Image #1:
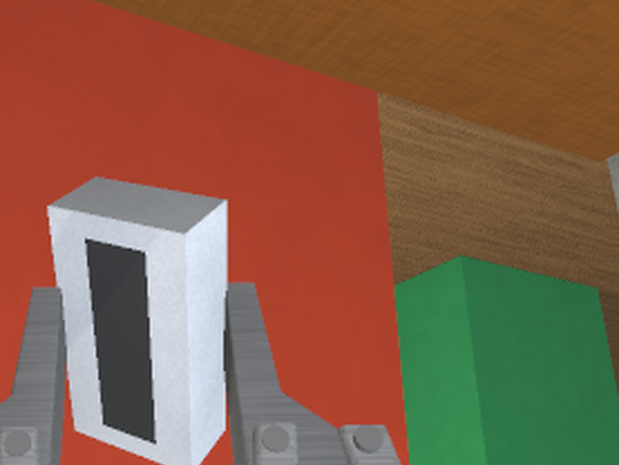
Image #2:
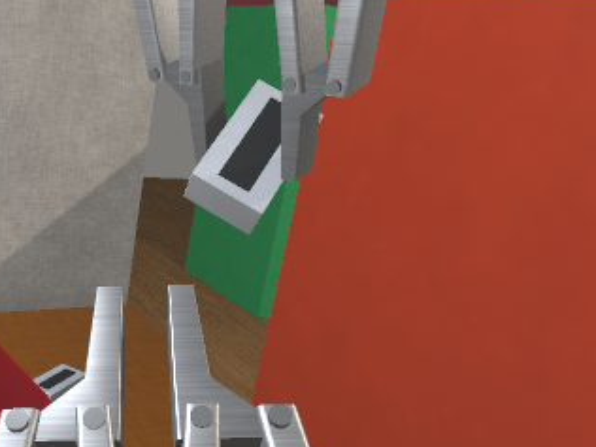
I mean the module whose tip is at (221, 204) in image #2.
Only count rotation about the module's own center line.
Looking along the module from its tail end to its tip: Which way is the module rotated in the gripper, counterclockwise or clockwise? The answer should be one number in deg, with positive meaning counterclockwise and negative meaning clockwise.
31.7
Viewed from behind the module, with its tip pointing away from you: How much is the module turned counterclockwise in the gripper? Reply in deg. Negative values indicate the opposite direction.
31.7
